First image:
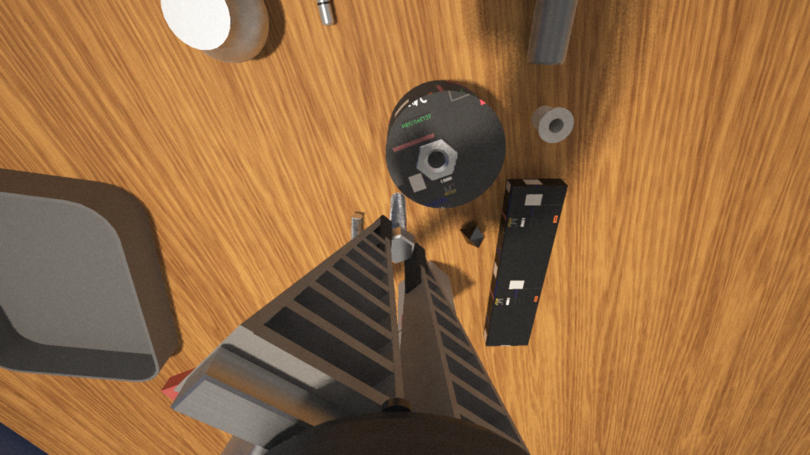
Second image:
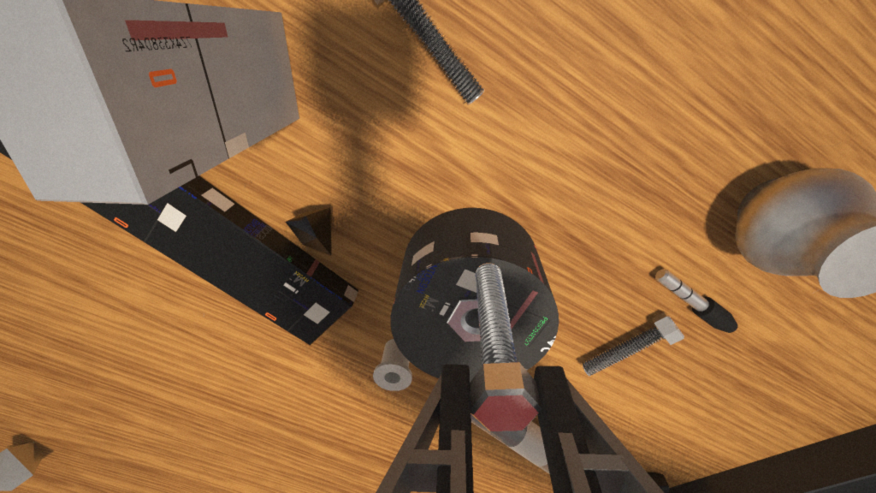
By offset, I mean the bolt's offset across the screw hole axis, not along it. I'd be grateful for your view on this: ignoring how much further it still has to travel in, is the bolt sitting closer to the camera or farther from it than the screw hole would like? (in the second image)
closer
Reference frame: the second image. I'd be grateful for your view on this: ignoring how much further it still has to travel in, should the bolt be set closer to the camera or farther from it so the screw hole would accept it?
farther
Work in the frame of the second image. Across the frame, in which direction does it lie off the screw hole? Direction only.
right
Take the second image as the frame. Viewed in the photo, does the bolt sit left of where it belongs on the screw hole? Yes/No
No
